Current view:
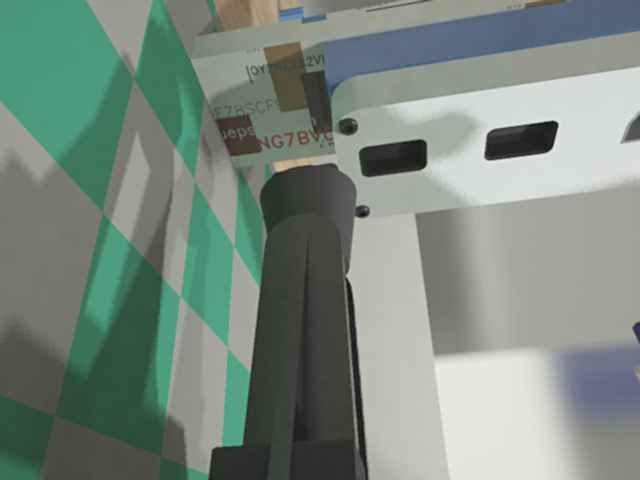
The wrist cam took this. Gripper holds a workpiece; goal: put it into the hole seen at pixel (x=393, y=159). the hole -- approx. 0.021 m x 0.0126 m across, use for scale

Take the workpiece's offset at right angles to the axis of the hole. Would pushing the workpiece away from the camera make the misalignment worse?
No
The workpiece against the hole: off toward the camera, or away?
toward the camera
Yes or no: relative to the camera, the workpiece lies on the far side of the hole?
No
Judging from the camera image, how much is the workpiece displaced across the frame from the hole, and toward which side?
28 mm toward the left
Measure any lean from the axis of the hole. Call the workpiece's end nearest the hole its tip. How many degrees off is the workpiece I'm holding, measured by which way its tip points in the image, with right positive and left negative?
-2.2°
